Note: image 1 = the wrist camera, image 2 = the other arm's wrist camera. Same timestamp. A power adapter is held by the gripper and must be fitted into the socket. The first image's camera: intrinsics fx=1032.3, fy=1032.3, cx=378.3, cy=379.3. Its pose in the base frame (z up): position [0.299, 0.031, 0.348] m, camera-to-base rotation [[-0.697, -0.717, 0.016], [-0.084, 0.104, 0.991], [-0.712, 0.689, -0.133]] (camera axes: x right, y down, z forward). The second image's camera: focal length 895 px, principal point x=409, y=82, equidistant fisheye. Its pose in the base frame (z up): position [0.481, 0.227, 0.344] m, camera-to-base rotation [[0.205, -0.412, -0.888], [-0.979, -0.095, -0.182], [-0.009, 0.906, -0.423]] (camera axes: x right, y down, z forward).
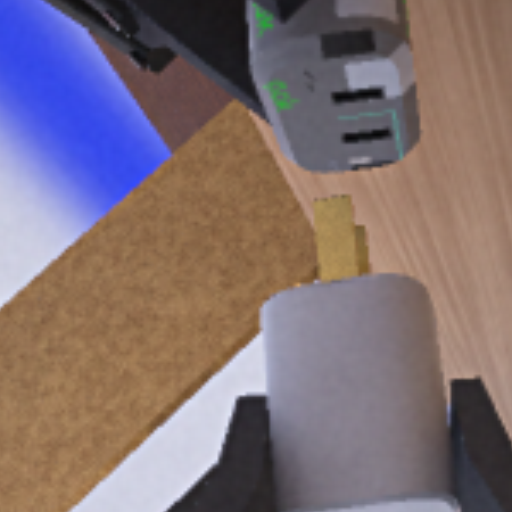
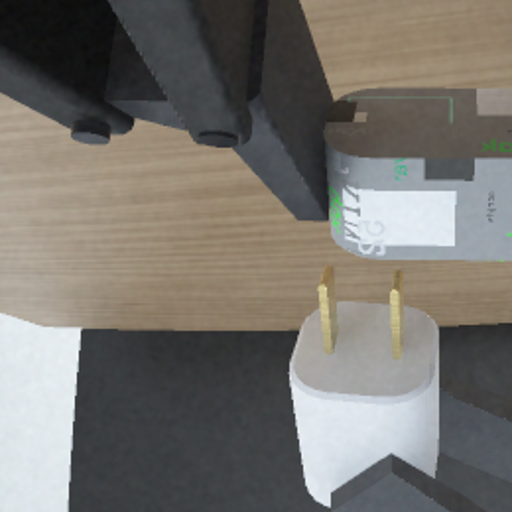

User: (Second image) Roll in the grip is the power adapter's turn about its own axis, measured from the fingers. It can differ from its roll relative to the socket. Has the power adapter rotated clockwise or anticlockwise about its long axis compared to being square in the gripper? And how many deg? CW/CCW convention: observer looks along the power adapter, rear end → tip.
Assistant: anticlockwise, 10°
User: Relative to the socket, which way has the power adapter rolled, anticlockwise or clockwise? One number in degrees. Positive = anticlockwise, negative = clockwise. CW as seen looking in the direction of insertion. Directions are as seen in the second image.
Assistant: 4
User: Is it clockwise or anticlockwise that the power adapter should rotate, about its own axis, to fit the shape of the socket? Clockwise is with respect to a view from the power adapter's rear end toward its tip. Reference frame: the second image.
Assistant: clockwise
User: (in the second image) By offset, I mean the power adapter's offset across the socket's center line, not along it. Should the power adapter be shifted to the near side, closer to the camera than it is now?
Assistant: No
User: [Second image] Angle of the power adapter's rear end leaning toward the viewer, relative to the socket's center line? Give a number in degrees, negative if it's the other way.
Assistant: -1
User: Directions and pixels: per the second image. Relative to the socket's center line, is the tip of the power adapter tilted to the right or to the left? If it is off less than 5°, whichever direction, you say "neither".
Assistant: neither
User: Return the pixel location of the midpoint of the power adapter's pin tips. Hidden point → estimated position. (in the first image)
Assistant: x=339, y=213
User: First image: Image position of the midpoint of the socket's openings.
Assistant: x=362, y=116
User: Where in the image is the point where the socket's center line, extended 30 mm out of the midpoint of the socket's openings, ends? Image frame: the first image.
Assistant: x=379, y=293
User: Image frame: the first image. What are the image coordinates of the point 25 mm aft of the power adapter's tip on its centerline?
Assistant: x=354, y=352
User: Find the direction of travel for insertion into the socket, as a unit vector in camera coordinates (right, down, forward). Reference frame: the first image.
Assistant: [-0.09, -0.96, 0.27]
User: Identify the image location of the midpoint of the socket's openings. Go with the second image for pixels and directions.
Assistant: x=448, y=216
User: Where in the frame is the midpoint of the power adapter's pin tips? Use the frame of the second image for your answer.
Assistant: x=360, y=277
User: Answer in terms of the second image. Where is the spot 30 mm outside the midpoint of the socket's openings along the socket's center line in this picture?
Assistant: x=446, y=342
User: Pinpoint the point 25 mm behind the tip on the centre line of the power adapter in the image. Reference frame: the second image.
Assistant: x=367, y=376
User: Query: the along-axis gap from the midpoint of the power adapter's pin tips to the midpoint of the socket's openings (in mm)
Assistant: 9.0 mm
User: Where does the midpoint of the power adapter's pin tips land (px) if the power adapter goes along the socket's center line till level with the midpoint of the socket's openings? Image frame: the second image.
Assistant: x=358, y=236
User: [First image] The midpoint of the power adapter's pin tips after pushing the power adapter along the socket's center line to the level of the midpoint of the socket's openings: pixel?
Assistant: x=335, y=166
